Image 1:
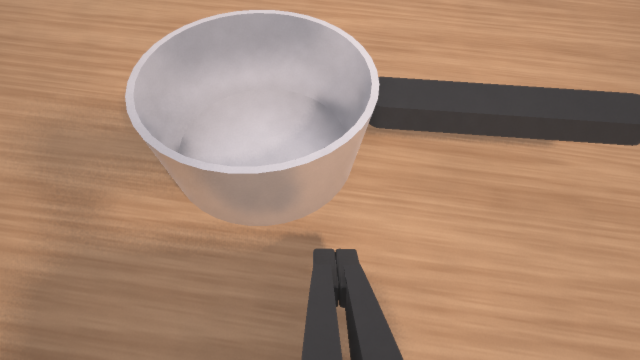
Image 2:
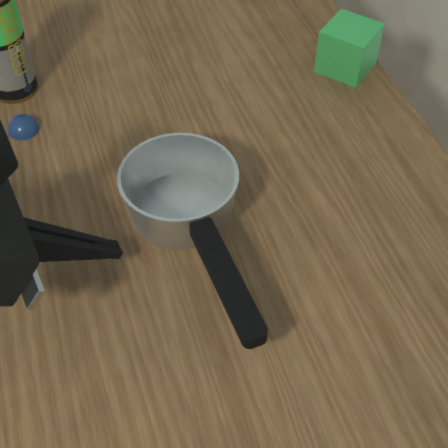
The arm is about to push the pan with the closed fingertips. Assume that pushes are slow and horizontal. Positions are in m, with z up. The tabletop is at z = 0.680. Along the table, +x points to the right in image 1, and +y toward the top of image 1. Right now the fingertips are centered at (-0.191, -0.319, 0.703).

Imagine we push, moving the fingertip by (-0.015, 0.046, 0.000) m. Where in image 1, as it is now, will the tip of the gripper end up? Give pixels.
(300, 170)

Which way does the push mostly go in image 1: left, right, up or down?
up

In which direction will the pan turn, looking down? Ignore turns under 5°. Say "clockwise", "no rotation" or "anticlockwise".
no rotation

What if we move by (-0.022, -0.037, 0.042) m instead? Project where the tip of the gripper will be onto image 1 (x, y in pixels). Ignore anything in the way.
(266, 314)

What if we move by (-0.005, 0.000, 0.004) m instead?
(322, 253)

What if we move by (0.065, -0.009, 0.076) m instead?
(616, 158)

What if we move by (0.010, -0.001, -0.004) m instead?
(359, 265)

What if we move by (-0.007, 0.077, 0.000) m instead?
(317, 124)
